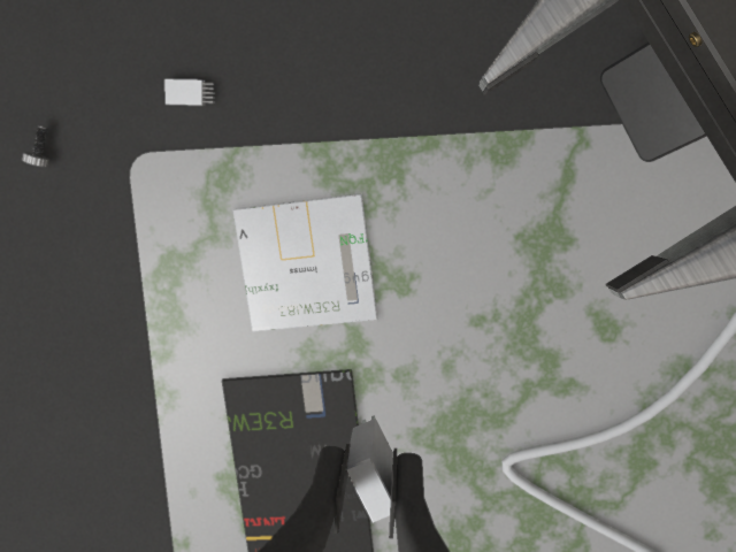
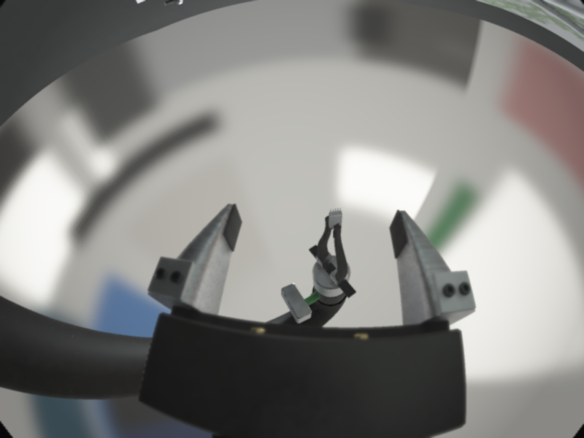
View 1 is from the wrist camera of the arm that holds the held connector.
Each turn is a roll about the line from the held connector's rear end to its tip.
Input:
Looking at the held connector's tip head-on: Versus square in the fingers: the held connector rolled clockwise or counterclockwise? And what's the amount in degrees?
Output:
clockwise, 29.6°
